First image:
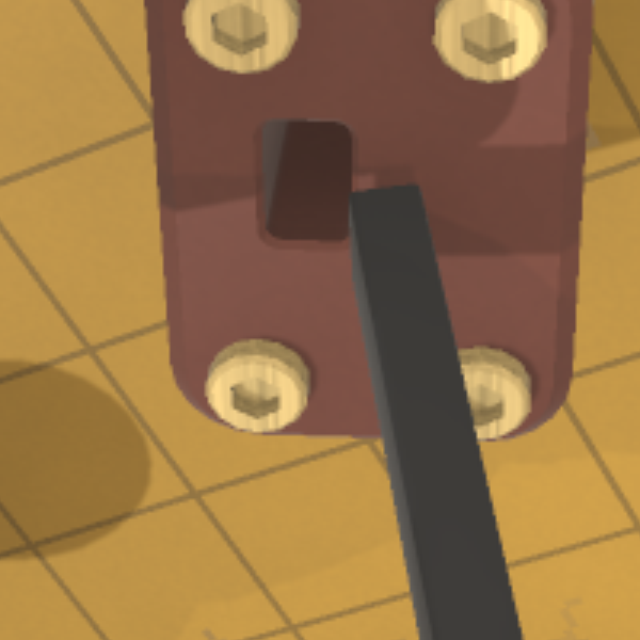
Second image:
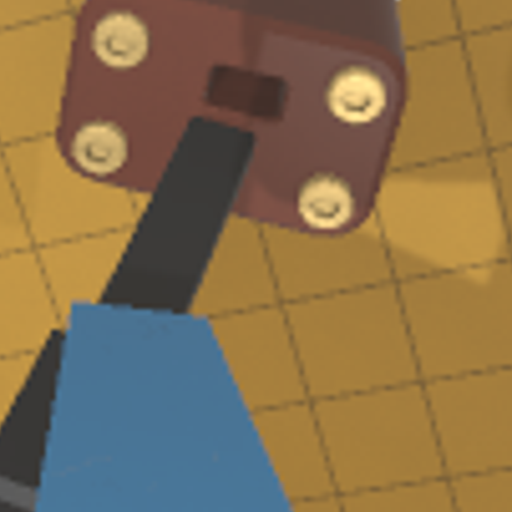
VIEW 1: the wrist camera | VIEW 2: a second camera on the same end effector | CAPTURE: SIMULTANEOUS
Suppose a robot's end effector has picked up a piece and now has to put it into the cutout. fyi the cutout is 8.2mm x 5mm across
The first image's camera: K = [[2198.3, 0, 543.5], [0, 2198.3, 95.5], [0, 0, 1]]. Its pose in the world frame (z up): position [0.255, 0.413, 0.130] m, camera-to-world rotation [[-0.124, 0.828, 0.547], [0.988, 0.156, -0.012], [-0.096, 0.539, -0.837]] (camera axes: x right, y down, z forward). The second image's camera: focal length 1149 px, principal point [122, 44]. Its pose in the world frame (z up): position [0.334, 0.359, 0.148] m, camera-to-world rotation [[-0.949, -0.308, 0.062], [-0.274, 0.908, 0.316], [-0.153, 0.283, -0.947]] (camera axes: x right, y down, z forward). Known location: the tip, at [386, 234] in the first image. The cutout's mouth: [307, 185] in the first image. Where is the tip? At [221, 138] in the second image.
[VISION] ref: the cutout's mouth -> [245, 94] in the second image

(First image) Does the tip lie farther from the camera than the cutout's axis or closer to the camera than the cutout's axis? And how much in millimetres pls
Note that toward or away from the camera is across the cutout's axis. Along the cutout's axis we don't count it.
0.8 mm farther
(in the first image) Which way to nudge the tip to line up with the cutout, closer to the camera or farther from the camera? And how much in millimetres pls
0.8 mm closer
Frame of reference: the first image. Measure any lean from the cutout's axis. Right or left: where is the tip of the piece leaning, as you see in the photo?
left
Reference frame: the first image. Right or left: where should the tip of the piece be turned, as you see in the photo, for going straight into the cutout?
right
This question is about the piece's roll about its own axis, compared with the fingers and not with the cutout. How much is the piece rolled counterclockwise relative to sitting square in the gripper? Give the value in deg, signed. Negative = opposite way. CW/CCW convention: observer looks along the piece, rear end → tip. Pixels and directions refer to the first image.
-1
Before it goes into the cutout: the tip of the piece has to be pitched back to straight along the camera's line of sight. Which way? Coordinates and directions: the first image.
Away from the lens
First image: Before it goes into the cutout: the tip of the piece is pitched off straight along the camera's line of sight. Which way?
Toward the lens
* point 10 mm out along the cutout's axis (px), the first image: [287, 296]
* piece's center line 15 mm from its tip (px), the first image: [428, 441]
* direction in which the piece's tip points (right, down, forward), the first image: [-0.20, -0.65, 0.74]
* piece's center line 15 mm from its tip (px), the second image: [180, 228]
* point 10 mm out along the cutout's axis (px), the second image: [238, 134]
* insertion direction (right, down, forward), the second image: [0.17, -0.36, 0.92]
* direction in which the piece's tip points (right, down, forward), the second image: [0.33, -0.51, 0.79]
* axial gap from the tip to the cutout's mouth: 2.5 mm
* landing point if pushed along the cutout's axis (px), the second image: [223, 128]
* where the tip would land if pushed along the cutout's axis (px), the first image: [389, 208]
